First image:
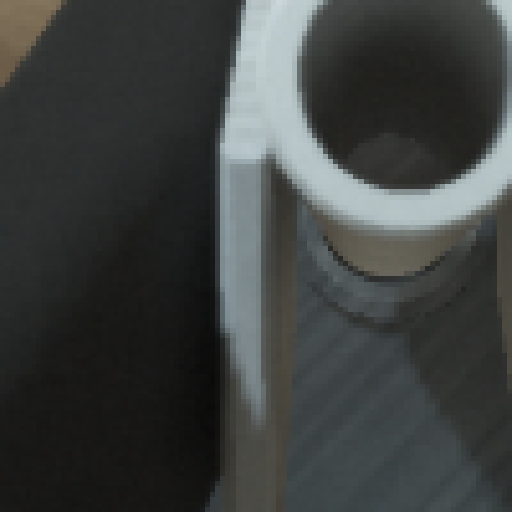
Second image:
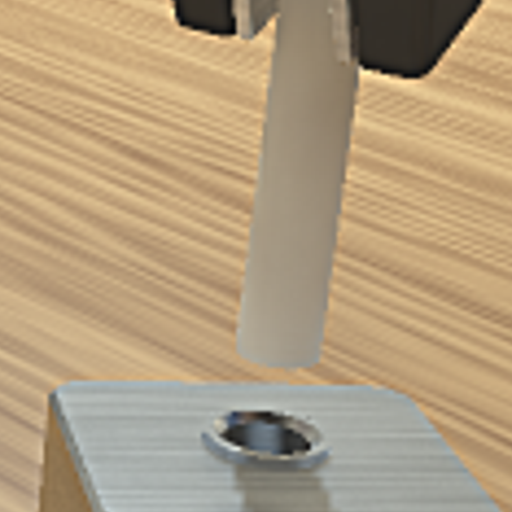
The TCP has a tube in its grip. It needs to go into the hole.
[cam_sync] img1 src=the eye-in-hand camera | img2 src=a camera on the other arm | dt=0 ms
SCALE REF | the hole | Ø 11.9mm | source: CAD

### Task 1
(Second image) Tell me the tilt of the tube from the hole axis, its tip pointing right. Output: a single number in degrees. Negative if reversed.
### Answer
0
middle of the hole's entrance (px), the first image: [389, 201]
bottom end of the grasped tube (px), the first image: [390, 194]
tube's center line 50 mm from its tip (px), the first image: [396, 147]
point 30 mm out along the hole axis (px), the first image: [392, 180]
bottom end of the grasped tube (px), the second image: [277, 352]
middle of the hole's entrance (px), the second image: [267, 432]
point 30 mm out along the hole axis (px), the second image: [296, 214]
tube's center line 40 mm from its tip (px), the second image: [317, 52]
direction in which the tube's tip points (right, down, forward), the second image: [-0.12, 0.94, 0.32]
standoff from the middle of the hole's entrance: 11.2 mm
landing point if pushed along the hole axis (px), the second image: [267, 432]
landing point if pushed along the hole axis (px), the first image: [389, 201]
